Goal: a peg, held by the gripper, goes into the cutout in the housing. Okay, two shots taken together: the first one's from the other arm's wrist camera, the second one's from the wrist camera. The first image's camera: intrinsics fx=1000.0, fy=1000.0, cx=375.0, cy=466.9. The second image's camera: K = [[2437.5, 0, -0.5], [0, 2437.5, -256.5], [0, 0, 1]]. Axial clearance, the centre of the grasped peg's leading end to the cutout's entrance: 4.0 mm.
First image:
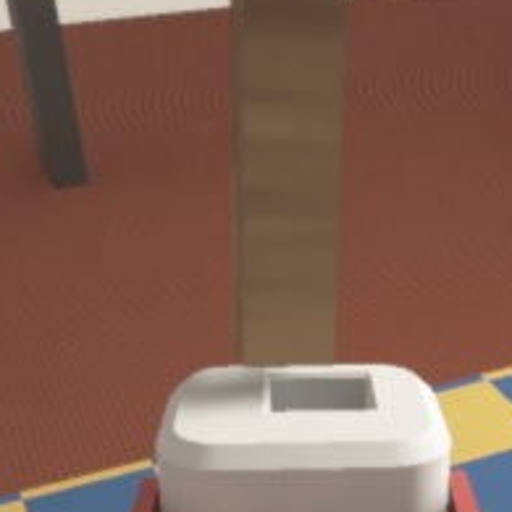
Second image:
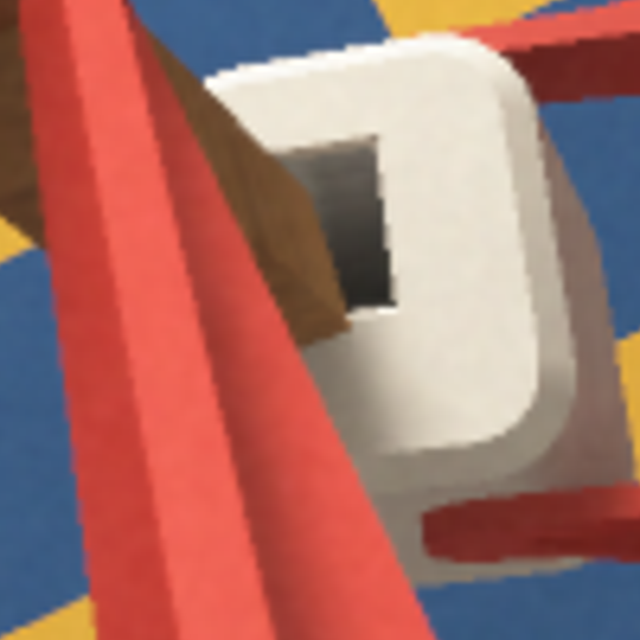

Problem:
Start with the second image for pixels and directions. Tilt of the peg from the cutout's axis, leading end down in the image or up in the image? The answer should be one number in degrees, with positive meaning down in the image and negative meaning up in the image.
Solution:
2
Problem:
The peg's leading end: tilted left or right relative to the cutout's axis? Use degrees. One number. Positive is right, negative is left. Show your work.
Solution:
Leading end at (262, 286)
30 mm back along its center line: (117, 157)
If it were straight, that would be at (153, 166)
The difference has a component of 36.2 px left
At about 14.03 px/mm, that's 36.2 / 14.03 = 2.6 mm
Its tail end leans asin(2.6 / 30) = 5° that way, so its leading end points right
So: 5
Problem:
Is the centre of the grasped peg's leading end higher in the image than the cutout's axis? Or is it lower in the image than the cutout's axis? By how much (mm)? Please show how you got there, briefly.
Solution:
Leading end at (262, 286), cutout at (302, 234)
Gap along the axis ≈ 4.0 mm
Pushed straight in, it lands at (275, 300)
Its miss has a component of 62.8 px down in the image
Scale that way ≈ 12.21 px/mm
Offset = 62.8 / 12.21 = 5.1 mm
So: 5.1 mm lower
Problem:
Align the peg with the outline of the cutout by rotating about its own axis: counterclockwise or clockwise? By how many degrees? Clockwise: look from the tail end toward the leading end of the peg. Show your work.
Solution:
Across its leading end, its midline runs from (195, 313) to (331, 259)
Matched to the cutout, that would run from (193, 299) to (334, 274)
So it's rolled about 12° counterclockwise
So: 12 degrees clockwise
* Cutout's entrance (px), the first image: (319, 390)
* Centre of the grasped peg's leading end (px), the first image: (281, 356)
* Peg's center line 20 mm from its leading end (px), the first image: (283, 202)
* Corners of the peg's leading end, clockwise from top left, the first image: (230, 346), (313, 345), (333, 365), (244, 368)
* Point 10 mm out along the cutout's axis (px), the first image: (318, 318)
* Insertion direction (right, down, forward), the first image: [-0.01, 0.91, 0.42]
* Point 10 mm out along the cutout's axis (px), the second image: (271, 196)
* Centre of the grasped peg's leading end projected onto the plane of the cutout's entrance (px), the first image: (281, 384)
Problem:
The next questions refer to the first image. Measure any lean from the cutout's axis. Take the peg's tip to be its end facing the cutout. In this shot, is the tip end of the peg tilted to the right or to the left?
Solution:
It's tilted to the left.
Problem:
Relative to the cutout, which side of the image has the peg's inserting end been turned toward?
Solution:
Left
